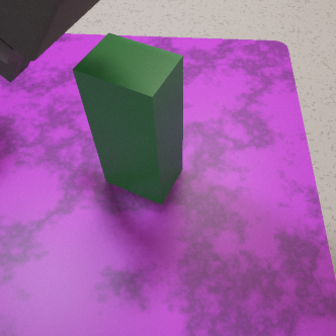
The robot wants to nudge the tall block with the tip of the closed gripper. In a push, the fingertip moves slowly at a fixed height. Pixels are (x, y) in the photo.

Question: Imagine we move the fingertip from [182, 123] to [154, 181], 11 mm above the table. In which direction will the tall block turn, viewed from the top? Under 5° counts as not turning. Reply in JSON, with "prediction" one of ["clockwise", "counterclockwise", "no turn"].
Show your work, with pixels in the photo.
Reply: In the photo, it goes mostly down.
The center of mass is at [138, 128]. Projected to the push's height, it's at [143, 165].
The push's line passes right of the center of mass.
Pushing down, right of the center of mass, turns it clockwise.
Answer: {"prediction": "clockwise"}
